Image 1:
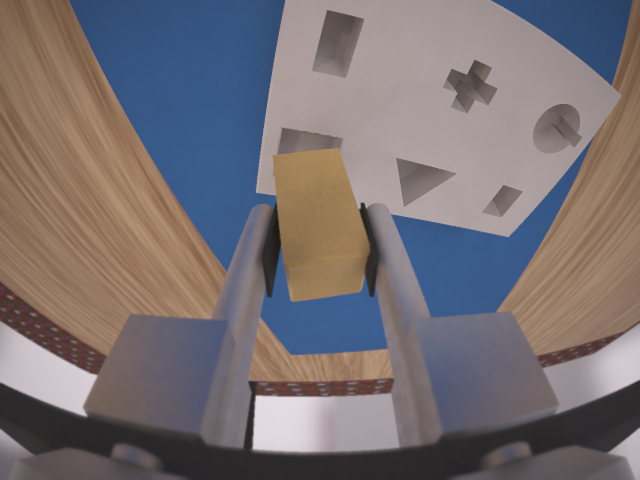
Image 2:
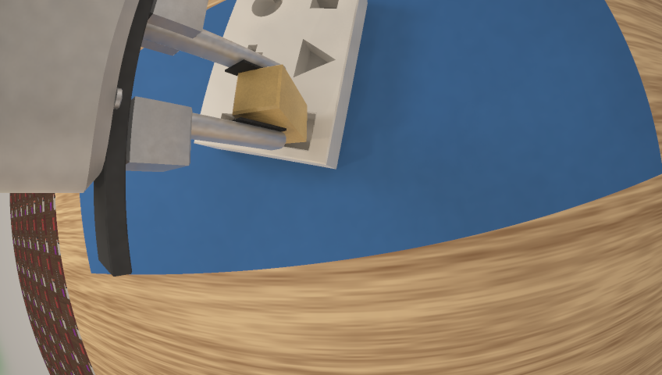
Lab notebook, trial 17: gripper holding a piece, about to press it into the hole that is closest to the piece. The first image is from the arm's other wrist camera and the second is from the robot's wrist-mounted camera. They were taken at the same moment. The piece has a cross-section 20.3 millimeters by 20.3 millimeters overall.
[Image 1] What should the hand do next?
Tilt the piece's back end 9.0° to the left, pivoting on its tip. Twist it 13.3° clockwise, as seen from its back end. Then slide it straight in.
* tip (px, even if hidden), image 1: (306, 173)
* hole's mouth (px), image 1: (306, 157)
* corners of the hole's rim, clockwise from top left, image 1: (282, 128), (343, 139), (328, 183), (274, 175)
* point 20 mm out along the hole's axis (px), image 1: (305, 197)
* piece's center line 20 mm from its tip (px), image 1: (315, 219)
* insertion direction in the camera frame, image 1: [0.00, -0.79, 0.61]
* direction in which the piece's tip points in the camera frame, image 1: [-0.15, -0.80, 0.58]
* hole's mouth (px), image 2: (294, 129)
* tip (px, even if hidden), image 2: (288, 125)
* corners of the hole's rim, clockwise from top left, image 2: (281, 109), (315, 113), (308, 150), (274, 144)
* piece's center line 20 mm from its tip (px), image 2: (274, 109)
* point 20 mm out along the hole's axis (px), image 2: (280, 120)
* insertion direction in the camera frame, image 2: [0.22, 0.02, 0.98]
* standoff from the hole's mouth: 8.6 mm
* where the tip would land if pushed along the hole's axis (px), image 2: (294, 129)
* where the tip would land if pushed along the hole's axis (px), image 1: (306, 157)
